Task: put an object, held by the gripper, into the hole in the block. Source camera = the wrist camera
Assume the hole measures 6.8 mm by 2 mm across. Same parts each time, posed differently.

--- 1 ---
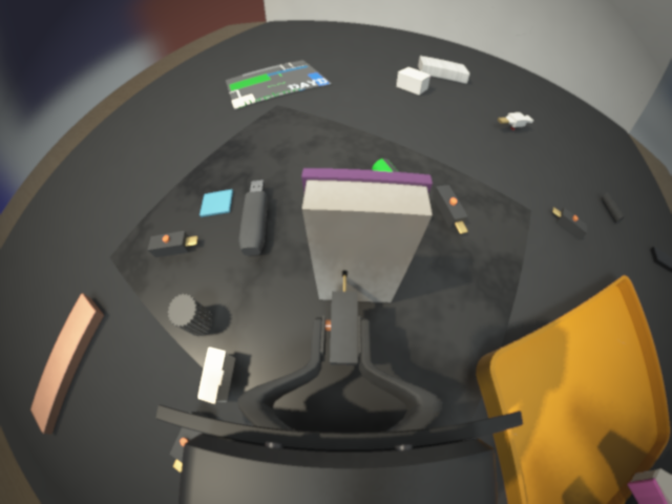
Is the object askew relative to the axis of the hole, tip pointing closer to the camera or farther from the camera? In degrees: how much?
1° closer

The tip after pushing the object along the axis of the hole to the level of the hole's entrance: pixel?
[344, 278]

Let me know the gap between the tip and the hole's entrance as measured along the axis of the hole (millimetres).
0.2

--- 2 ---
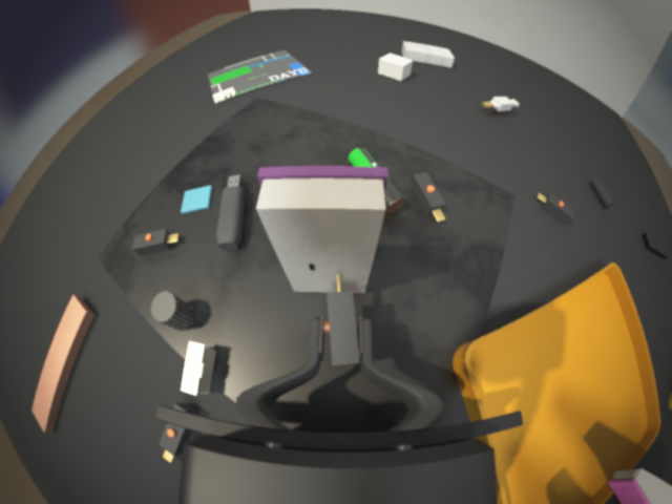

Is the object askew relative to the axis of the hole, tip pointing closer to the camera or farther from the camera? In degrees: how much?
4° closer

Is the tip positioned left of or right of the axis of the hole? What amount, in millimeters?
11.0 mm right

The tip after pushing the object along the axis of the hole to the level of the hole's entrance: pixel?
[338, 269]

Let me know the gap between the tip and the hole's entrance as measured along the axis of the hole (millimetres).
3.3

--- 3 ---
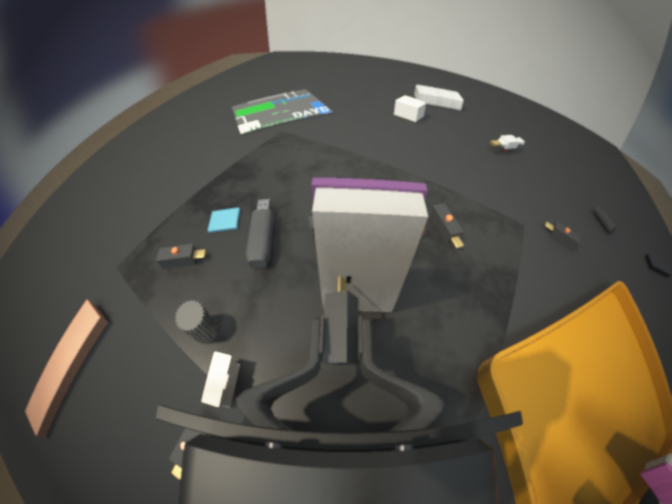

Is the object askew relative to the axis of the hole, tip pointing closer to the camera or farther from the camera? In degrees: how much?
8° closer

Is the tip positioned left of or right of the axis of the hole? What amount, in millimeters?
2.8 mm left

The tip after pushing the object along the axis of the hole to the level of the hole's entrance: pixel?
[342, 275]

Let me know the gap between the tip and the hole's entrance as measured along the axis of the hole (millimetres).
1.4

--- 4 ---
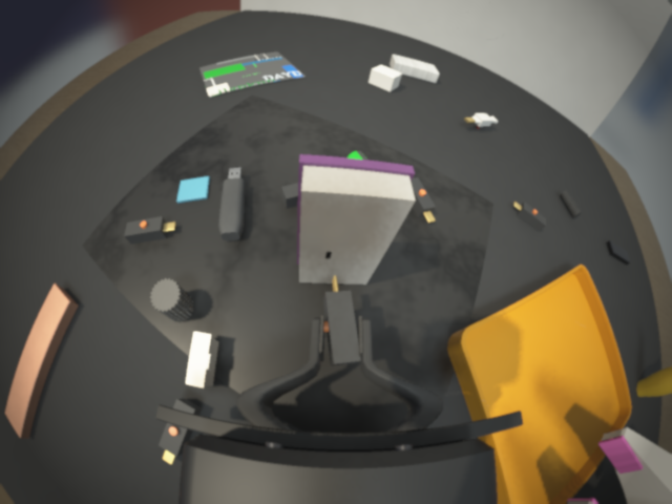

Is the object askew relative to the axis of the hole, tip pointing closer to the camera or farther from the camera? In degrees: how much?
1° closer

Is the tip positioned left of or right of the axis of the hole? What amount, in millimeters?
2.4 mm right

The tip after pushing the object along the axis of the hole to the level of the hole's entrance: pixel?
[333, 255]

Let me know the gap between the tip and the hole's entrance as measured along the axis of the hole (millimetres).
10.9

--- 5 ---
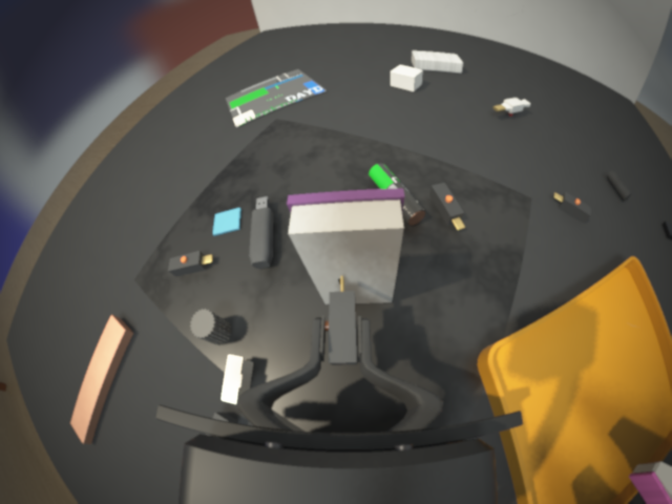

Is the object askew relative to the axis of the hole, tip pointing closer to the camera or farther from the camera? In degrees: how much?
0°

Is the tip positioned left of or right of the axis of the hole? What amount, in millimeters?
0.5 mm right

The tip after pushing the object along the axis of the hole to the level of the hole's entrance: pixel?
[342, 274]

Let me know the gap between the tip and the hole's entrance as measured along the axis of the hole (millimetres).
1.8

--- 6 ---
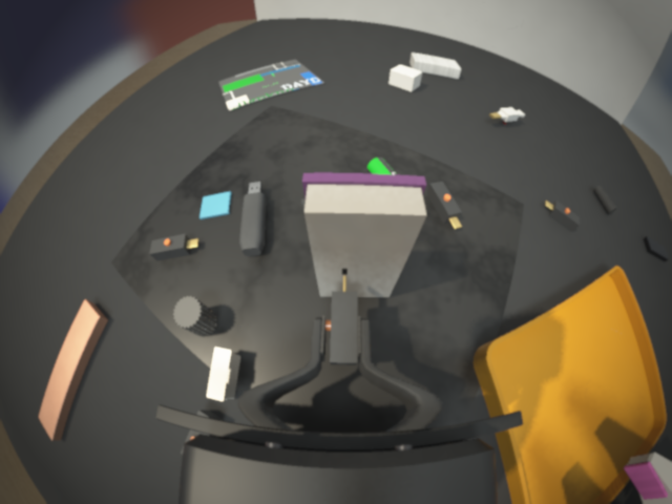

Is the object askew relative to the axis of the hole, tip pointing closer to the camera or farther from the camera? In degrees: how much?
0°

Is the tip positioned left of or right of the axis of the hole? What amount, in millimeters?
0.0 mm

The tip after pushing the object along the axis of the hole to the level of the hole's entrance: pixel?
[344, 271]

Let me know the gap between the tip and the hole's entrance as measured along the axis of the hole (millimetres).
3.2
